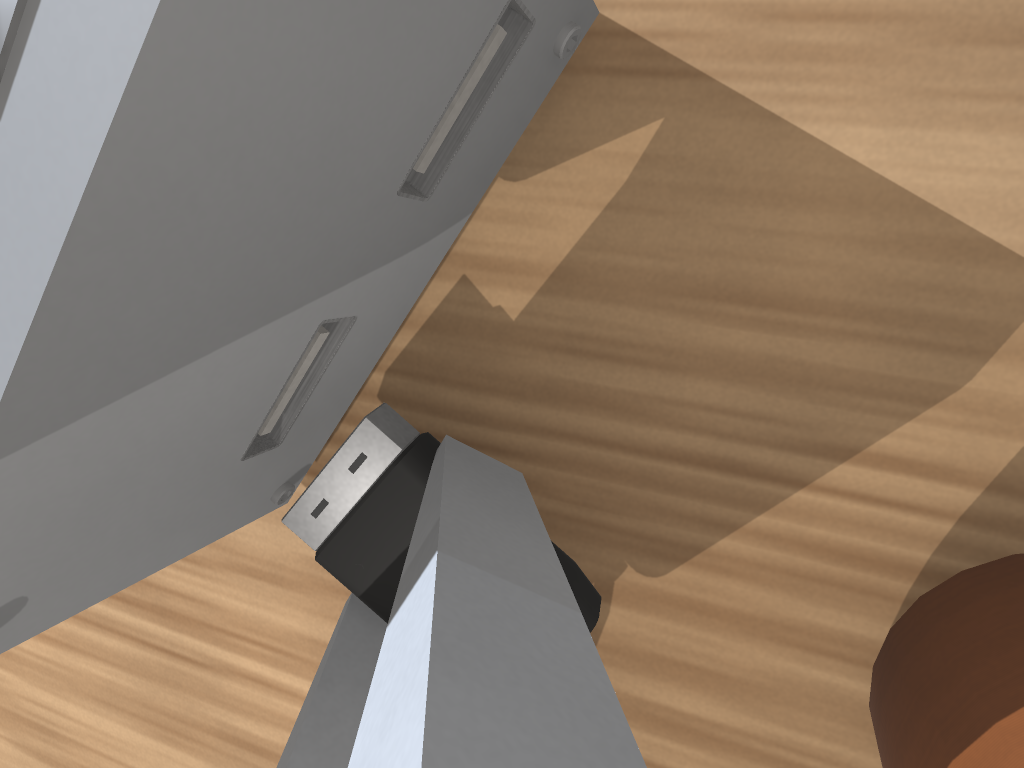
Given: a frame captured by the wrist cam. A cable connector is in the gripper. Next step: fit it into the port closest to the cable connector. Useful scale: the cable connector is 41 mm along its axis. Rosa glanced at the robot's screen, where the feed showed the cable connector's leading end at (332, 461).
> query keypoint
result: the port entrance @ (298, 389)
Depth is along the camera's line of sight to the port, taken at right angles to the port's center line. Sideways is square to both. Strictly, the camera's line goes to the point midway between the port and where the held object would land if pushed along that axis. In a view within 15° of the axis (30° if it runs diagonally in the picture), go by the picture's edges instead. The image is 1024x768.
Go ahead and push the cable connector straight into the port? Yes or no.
No. Swing the cable connector's back end 10° nearer to the camera, pivoting on its tip. Shift the cable connector 4 mm toward the top of the picture and 9 mm nearer to the camera. Then push it straight in.
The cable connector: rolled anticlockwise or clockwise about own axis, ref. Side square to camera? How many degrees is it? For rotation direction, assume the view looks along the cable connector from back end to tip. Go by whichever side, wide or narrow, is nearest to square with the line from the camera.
Anticlockwise, 35°
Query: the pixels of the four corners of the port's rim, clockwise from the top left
(321, 323), (355, 319), (279, 444), (242, 458)
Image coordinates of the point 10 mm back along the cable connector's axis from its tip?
(385, 508)
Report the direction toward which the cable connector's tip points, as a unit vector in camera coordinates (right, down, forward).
[-0.75, -0.66, -0.02]
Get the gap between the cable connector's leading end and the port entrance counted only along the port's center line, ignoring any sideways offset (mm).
7 mm
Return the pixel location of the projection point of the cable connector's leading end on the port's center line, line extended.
(339, 424)
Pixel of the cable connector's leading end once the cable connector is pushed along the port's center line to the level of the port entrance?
(295, 428)
